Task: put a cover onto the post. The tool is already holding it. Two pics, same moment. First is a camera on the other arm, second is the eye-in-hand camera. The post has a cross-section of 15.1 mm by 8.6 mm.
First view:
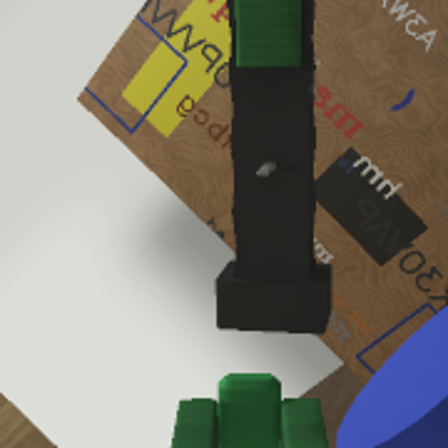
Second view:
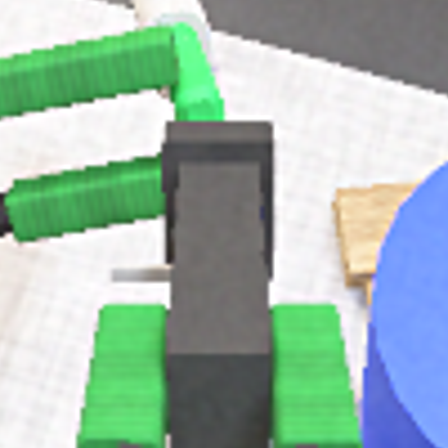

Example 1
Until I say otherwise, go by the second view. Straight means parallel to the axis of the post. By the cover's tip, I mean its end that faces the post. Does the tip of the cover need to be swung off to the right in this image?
No.
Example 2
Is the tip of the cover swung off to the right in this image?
Yes.
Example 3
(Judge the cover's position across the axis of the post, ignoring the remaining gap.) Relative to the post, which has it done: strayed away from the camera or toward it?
away
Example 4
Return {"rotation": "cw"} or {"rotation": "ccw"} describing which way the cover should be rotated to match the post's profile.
{"rotation": "ccw"}
